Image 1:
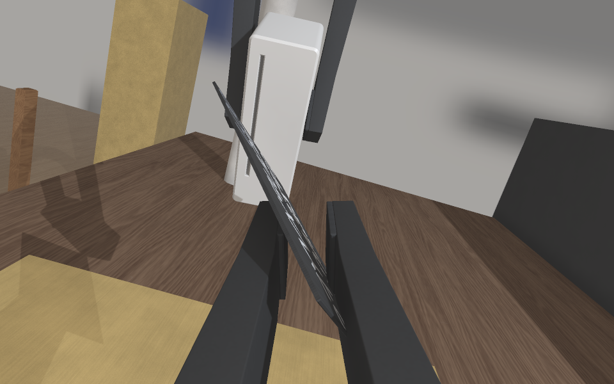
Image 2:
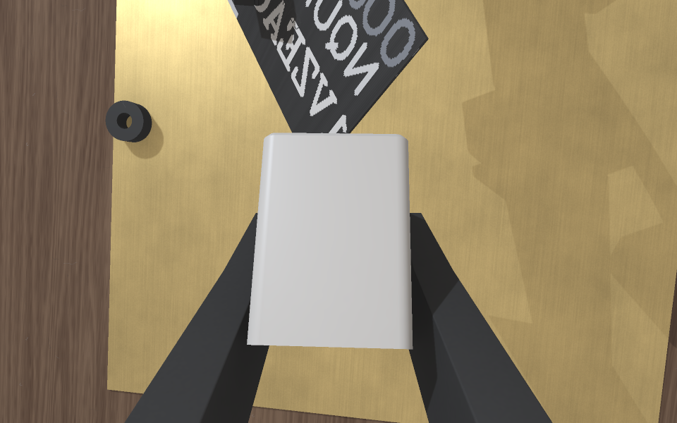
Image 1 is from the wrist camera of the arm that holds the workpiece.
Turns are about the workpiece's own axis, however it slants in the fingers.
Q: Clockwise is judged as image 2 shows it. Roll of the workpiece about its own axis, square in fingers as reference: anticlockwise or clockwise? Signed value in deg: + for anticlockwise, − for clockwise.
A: -22
